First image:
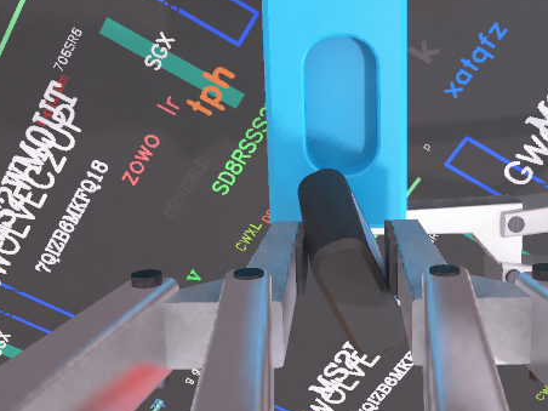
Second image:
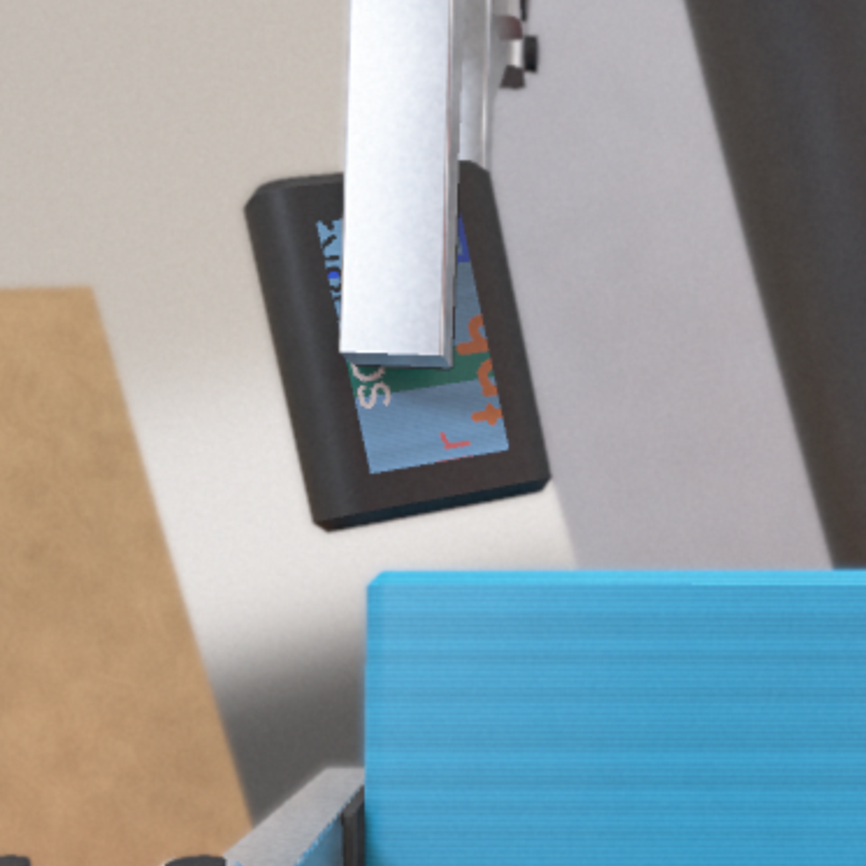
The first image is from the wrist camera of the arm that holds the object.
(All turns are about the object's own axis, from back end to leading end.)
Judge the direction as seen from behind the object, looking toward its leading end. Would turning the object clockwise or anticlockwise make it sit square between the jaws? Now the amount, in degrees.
clockwise, 23°
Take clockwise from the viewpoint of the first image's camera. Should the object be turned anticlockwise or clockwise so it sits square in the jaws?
clockwise
